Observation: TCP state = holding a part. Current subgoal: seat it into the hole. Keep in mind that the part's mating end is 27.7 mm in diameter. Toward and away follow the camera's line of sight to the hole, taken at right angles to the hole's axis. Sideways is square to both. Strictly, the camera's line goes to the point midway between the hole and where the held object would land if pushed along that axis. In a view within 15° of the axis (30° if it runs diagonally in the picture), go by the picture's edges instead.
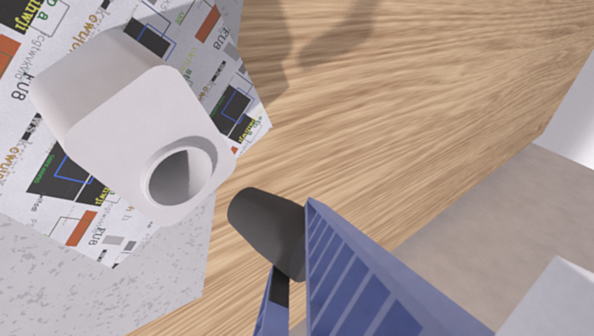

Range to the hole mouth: 16.1 cm
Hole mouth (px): (180, 178)
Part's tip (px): (244, 207)
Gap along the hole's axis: 12 mm
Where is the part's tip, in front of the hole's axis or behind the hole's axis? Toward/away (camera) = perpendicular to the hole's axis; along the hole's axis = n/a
Behind
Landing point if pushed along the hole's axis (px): (231, 194)
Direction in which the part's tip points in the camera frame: [-0.73, -0.34, 0.60]
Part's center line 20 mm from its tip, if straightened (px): (270, 231)
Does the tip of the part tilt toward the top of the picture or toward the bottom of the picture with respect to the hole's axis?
Down
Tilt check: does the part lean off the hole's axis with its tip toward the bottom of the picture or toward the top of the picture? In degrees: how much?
8 deg down
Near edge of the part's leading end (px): (234, 196)
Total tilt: 10 deg
